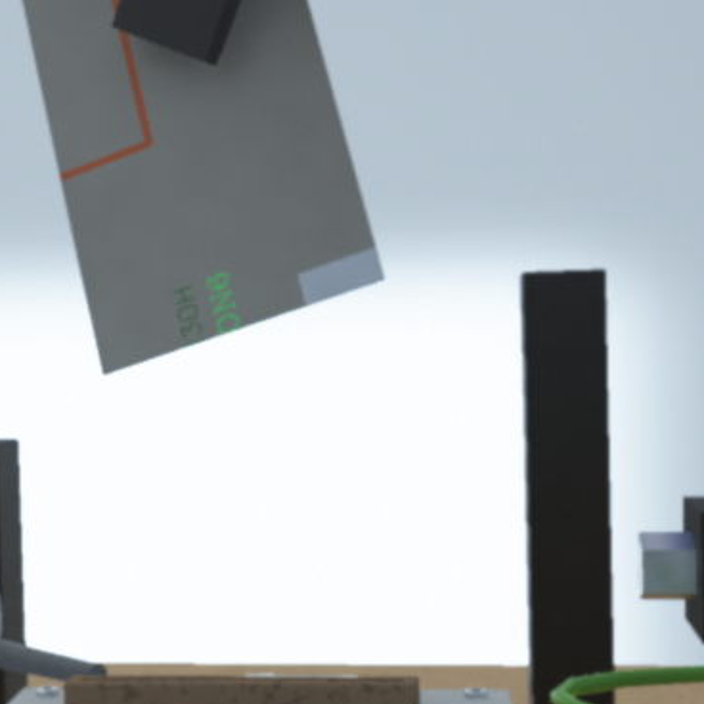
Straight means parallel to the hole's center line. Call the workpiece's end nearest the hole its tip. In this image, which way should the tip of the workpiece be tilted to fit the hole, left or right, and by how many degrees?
Left, 11 degrees

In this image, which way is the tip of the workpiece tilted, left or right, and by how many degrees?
Right, 11 degrees

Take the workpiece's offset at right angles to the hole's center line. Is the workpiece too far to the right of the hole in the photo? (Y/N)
Y

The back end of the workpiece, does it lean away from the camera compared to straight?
Yes

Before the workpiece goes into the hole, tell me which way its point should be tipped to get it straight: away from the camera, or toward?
Away

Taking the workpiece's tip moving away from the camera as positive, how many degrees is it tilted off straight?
-20°

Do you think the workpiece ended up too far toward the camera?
No

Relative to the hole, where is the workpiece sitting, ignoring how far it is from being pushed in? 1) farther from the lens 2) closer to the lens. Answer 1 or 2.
1
